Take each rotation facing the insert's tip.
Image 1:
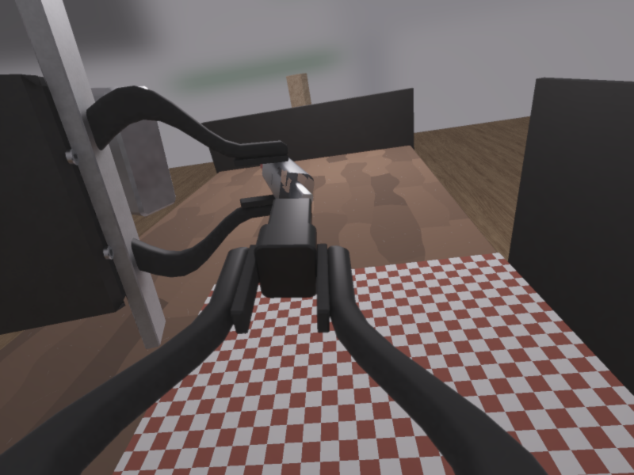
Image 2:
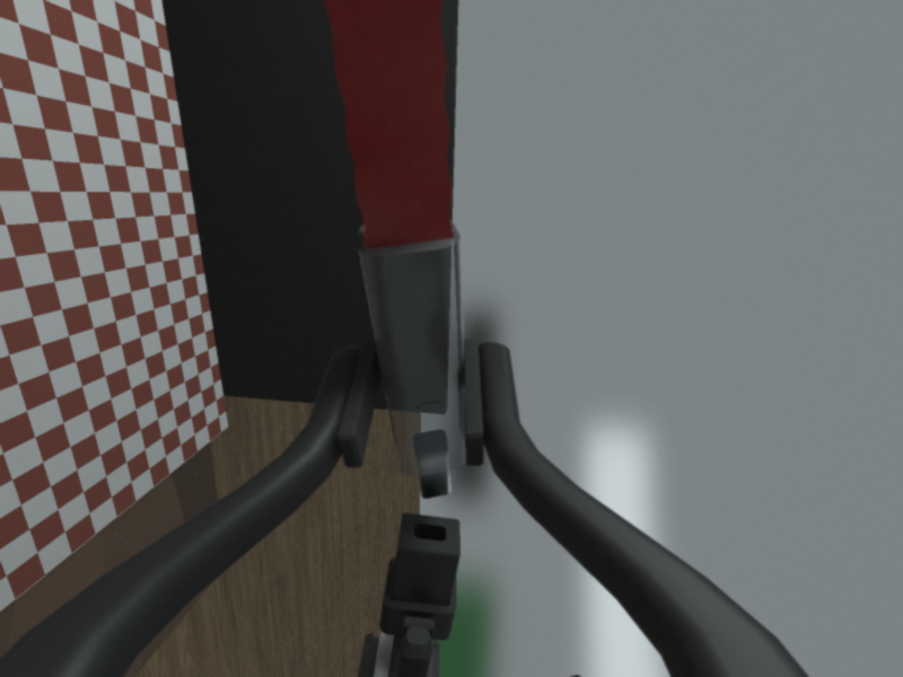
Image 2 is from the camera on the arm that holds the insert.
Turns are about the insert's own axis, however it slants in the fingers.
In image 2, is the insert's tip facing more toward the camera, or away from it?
away

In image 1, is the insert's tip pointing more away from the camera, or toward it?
toward

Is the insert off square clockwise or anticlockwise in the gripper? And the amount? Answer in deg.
clockwise, 12°
